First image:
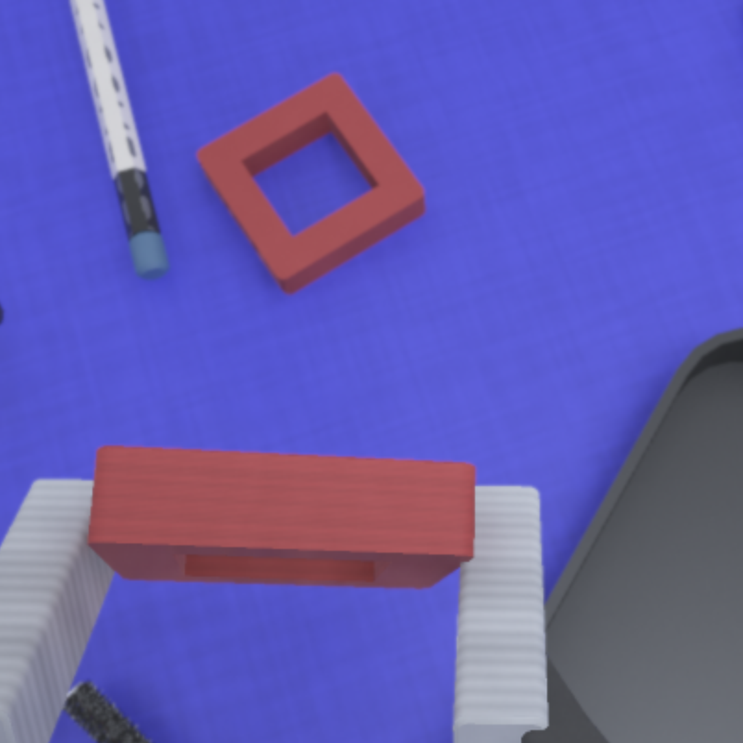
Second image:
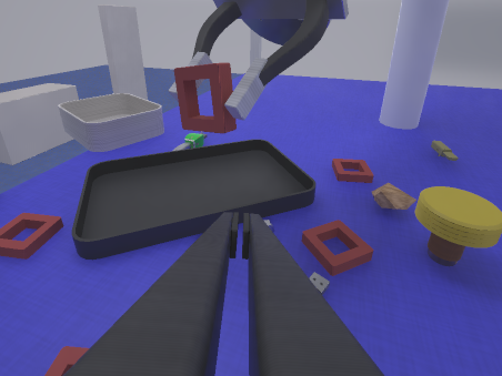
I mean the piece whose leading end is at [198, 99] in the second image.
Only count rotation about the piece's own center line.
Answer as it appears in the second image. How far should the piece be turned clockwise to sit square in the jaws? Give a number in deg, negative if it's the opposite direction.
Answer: 10

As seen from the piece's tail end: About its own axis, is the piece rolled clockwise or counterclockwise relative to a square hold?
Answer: clockwise

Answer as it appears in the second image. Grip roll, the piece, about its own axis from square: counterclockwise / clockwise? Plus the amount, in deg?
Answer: counterclockwise, 10°
